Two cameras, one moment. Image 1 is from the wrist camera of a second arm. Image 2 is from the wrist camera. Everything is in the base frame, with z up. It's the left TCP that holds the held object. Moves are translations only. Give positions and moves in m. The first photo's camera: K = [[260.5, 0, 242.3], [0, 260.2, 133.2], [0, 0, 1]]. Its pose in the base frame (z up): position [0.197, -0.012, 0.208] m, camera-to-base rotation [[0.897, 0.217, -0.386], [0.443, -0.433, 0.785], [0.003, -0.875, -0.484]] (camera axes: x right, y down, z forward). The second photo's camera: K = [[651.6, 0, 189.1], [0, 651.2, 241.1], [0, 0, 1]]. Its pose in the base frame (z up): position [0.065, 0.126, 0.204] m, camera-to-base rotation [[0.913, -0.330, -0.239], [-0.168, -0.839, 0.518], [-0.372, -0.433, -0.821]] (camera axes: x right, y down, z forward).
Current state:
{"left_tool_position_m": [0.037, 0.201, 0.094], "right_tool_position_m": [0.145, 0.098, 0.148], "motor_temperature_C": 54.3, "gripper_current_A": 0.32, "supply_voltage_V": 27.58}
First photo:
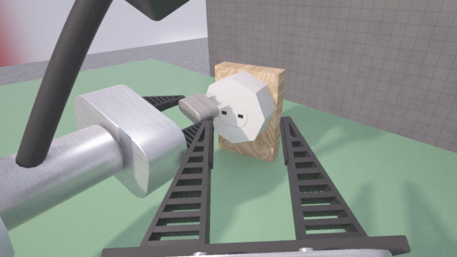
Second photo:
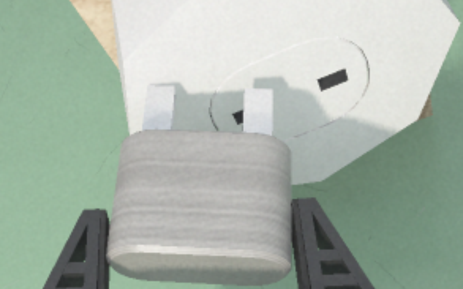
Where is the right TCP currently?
[0.145, 0.098, 0.148]

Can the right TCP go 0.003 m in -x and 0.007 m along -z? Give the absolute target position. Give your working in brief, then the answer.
Now at [0.145, 0.098, 0.148]
Move by [-0.003, 0.000, -0.007]
x: 0.145 - 0.003 = 0.142
y: 0.098 + 0.000 = 0.098
z: 0.148 - 0.007 = 0.141
So: [0.142, 0.098, 0.141]

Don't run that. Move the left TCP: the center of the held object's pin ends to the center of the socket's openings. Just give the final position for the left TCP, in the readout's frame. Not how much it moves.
[0.053, 0.205, 0.078]
